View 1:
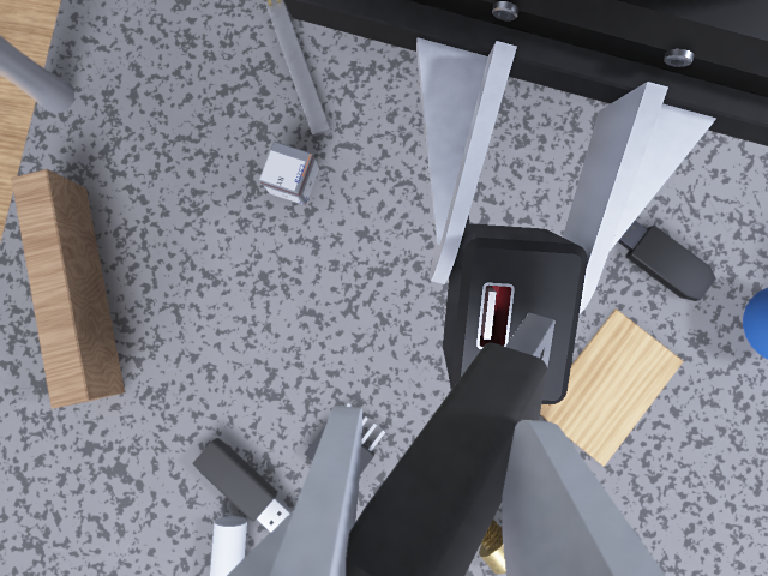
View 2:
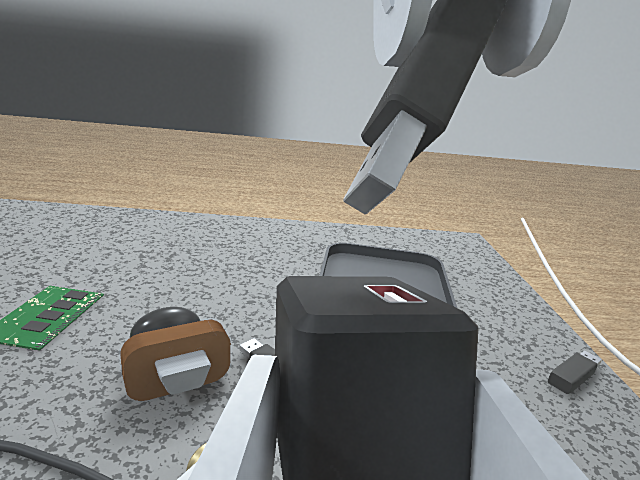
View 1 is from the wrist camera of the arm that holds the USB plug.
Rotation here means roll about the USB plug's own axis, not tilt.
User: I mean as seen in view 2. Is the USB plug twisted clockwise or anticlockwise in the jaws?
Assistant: clockwise
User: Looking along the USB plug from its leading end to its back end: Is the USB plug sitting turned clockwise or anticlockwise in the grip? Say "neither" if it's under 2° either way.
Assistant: clockwise
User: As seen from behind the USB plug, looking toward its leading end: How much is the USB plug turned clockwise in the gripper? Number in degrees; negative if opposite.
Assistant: -5
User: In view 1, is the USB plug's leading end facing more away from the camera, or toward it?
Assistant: away
